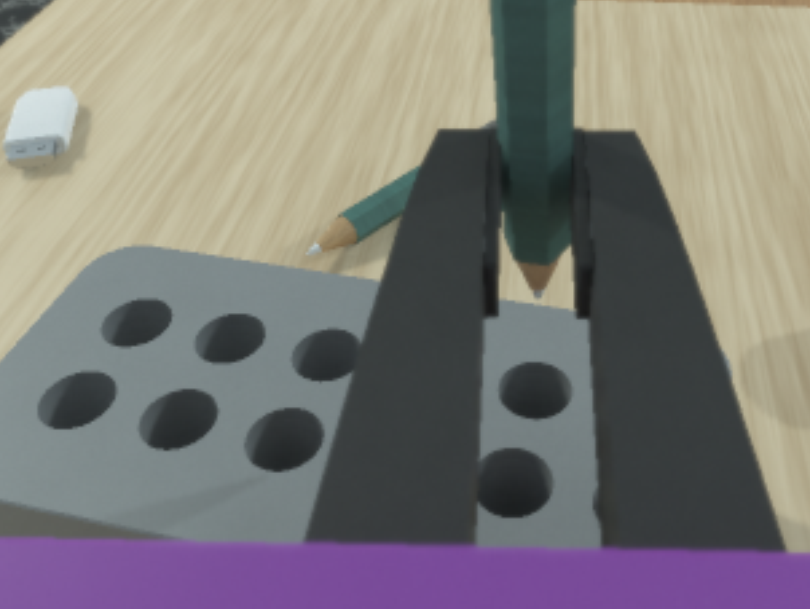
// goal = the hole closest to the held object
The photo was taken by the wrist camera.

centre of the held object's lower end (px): [538, 297]
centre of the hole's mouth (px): [535, 389]
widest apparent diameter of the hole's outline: 74 px
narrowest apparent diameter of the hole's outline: 57 px
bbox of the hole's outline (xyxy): [498, 362, 572, 419]
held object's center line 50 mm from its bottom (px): [533, 66]
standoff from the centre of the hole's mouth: 24.1 mm
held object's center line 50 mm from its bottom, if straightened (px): [545, 28]
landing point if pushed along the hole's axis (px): [535, 393]

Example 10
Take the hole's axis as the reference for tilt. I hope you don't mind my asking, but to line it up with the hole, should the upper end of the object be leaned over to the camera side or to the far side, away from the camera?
Far side

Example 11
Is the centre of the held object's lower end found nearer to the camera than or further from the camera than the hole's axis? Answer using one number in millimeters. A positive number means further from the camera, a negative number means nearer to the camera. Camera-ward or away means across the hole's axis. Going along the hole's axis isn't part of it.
-0.8

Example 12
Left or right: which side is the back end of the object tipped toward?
Left
